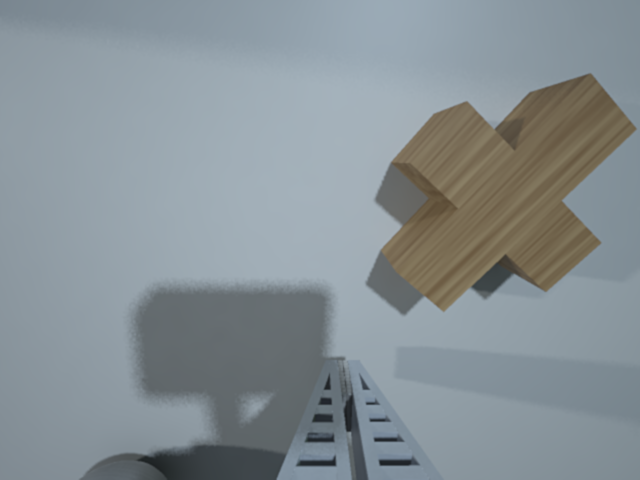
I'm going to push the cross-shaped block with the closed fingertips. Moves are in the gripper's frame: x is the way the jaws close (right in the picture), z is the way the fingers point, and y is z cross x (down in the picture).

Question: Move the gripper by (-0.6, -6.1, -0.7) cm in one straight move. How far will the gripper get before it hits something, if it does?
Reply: All the way

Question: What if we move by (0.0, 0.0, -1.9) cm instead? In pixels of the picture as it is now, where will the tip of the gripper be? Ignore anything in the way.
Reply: (347, 420)

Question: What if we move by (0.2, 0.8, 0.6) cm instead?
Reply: (344, 385)

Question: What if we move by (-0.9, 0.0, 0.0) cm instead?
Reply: (317, 377)
